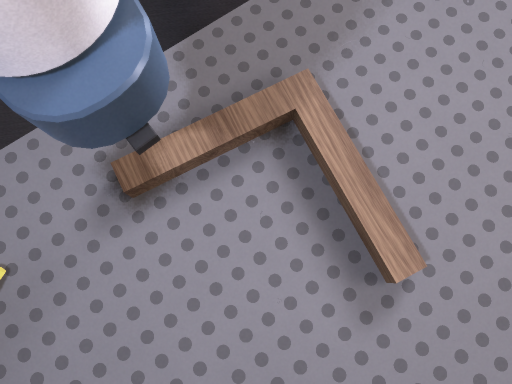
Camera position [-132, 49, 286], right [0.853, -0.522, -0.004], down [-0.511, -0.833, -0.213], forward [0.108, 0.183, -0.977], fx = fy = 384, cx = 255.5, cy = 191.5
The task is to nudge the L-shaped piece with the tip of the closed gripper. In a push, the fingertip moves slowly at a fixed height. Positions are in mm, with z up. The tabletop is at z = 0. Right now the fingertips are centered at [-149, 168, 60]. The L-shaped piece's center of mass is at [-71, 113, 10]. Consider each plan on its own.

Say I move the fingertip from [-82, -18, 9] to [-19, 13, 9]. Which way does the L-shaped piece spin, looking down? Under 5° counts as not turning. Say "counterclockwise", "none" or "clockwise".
counterclockwise

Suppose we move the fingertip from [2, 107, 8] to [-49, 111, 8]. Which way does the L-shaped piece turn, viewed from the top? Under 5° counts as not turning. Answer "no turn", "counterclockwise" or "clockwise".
no turn

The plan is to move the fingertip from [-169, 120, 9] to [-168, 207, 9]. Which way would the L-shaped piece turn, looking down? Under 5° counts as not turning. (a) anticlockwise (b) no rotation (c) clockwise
c
